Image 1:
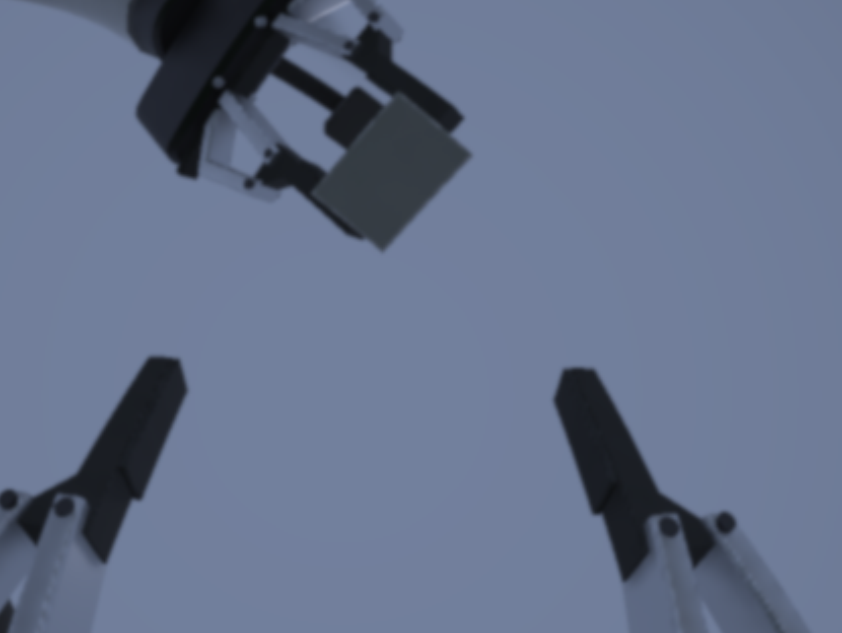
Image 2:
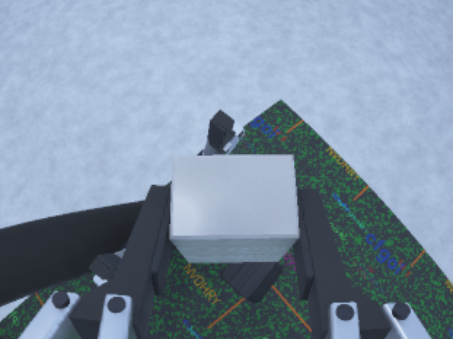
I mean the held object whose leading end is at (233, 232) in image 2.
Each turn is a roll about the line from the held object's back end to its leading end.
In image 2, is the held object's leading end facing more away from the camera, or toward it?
Away

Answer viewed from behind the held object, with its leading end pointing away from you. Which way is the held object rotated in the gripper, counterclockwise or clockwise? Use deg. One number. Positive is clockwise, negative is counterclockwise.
-2
